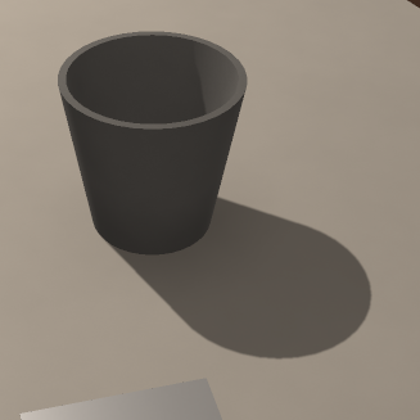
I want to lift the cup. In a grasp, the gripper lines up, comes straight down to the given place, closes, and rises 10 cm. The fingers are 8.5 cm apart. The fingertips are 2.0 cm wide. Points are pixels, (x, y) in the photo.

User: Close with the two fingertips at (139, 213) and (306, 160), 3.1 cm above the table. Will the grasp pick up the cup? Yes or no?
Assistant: No
